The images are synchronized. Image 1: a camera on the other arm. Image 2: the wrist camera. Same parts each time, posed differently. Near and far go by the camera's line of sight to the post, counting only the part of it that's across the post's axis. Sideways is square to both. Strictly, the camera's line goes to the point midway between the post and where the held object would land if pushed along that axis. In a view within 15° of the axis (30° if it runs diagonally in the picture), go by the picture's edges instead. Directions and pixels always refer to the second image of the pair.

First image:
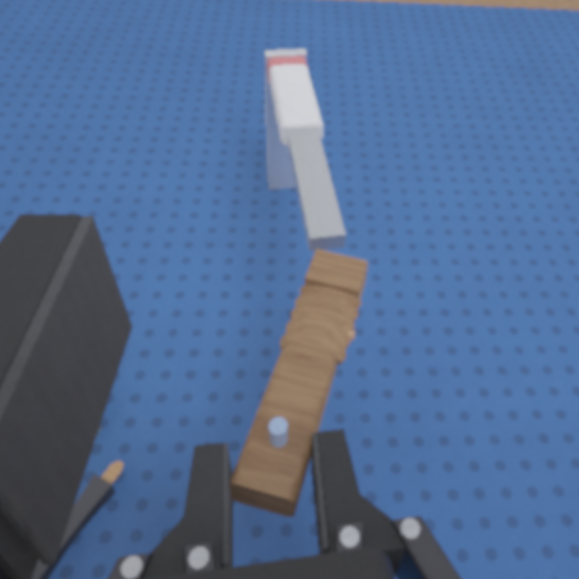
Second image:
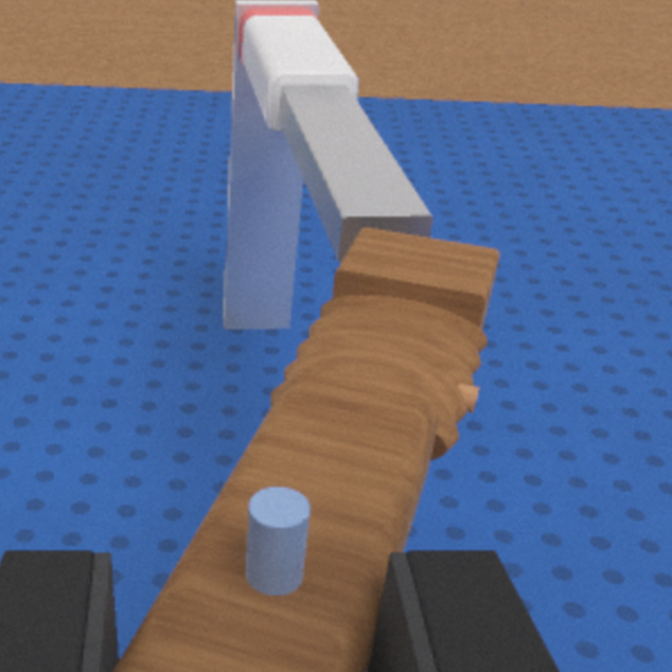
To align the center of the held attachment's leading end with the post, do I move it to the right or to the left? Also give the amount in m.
0.002 m left

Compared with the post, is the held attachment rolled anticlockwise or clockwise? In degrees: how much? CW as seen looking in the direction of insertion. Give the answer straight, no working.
1° anticlockwise

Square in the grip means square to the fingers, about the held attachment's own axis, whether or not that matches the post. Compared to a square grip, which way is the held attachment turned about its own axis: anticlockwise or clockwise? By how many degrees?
0°

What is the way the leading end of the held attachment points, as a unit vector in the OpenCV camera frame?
[0.38, -0.60, 0.70]

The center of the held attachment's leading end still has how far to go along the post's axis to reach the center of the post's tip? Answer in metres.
0.010 m

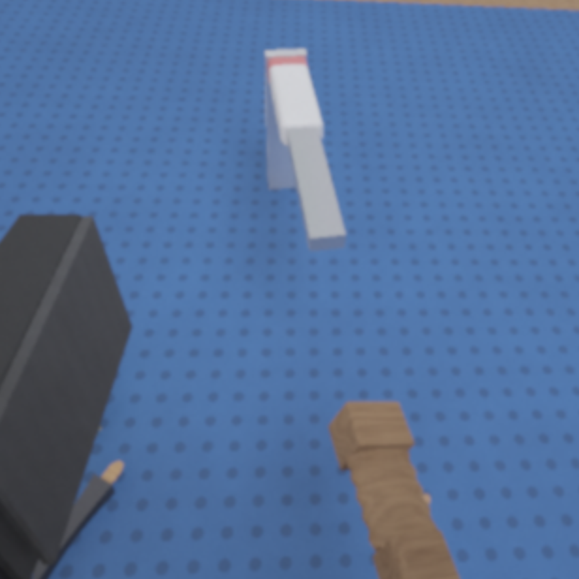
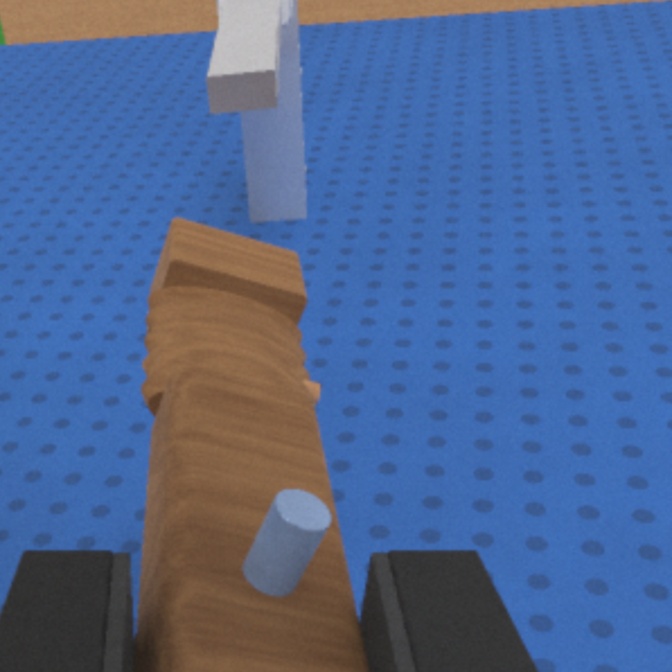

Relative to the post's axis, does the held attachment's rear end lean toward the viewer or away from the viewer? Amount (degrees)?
2° toward

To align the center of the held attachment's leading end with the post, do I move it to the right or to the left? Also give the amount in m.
0.001 m left

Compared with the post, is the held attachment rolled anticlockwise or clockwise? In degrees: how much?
24° clockwise

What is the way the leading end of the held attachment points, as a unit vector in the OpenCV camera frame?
[0.00, -0.63, 0.78]

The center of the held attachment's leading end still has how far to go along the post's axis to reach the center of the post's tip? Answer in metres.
0.065 m

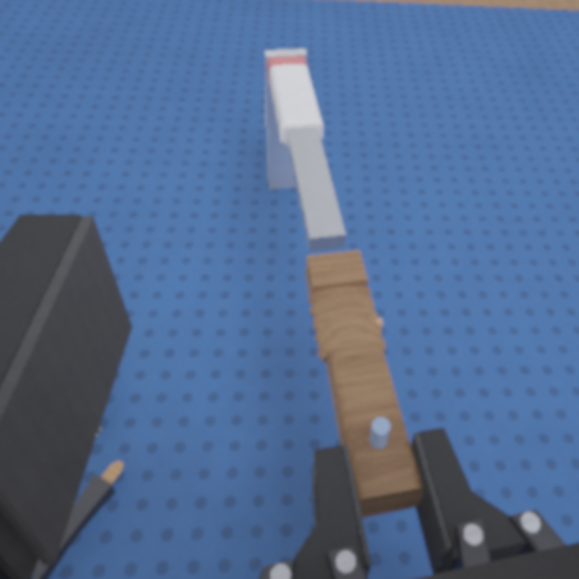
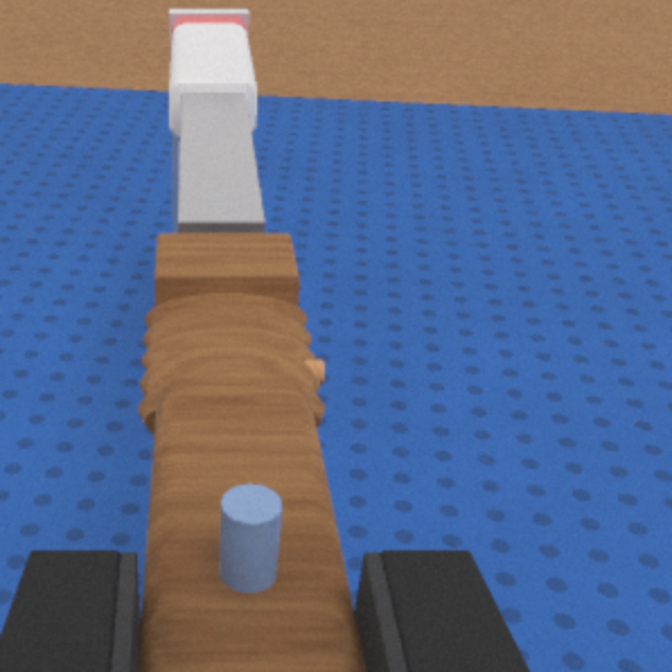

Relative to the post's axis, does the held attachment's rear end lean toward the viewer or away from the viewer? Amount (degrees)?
0°

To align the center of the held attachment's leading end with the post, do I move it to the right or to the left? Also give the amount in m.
0.000 m

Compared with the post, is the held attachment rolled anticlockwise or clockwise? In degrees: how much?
0°

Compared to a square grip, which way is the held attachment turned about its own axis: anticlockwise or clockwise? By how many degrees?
0°

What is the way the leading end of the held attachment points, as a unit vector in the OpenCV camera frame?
[0.00, -0.63, 0.78]

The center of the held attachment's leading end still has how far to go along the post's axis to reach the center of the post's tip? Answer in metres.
0.010 m
